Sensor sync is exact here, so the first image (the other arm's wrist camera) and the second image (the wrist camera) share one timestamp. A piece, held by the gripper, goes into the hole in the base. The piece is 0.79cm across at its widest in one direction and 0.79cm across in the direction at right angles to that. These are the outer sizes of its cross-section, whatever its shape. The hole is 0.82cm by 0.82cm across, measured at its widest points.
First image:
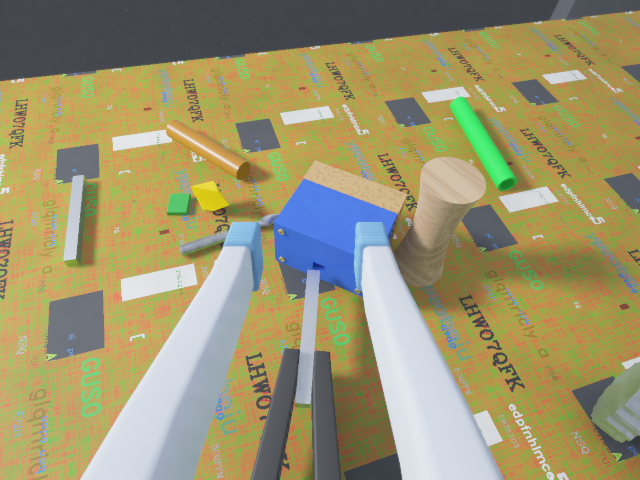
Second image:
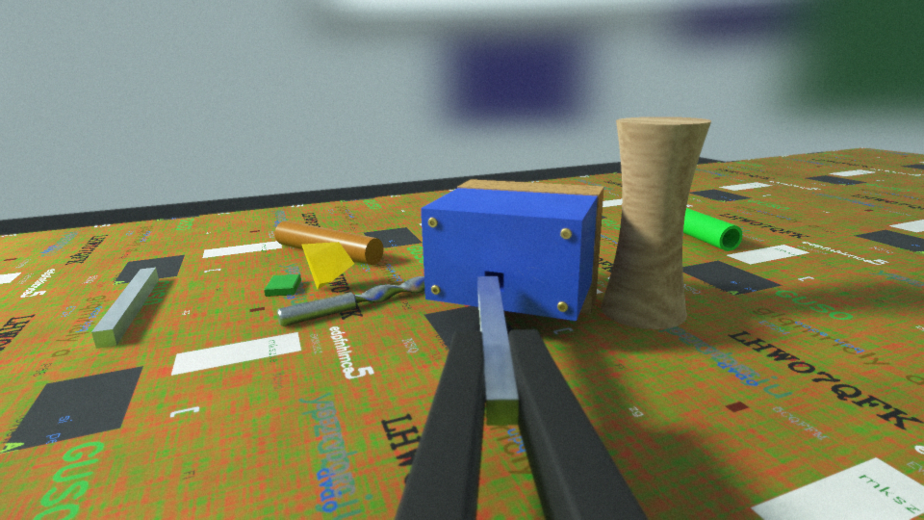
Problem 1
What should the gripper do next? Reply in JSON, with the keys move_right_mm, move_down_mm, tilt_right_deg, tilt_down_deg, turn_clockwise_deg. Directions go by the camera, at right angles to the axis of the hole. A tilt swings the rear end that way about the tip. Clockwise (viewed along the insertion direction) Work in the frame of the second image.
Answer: {"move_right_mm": 1.0, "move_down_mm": 0.1, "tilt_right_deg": -21, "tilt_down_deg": 0, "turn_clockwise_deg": 0}
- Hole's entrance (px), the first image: (318, 267)
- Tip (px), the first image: (313, 273)
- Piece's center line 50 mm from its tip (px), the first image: (307, 348)
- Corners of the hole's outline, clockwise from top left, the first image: (313, 261), (324, 266), (323, 273), (312, 268)
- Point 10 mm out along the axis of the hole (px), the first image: (311, 279)
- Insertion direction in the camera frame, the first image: [0.41, -0.72, 0.56]
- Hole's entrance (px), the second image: (494, 281)
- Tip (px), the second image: (487, 285)
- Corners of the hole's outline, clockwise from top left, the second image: (484, 270), (504, 273), (504, 291), (484, 289)
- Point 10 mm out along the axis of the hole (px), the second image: (486, 290)
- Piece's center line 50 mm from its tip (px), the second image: (495, 348)
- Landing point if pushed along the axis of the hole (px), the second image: (492, 280)
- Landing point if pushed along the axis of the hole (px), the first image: (317, 267)
